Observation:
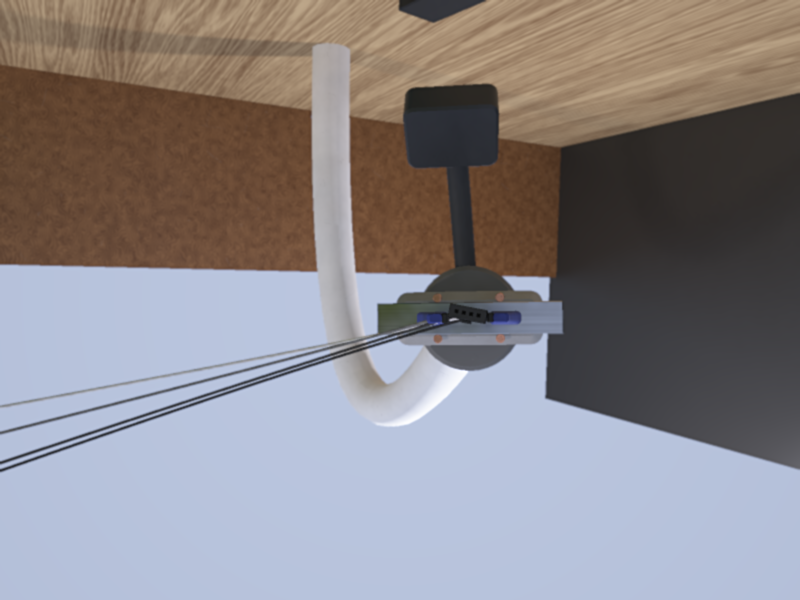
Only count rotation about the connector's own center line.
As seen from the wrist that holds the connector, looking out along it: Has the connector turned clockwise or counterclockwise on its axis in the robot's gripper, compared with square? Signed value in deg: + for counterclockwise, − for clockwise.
11
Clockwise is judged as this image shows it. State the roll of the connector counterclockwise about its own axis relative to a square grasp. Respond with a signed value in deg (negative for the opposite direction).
-11
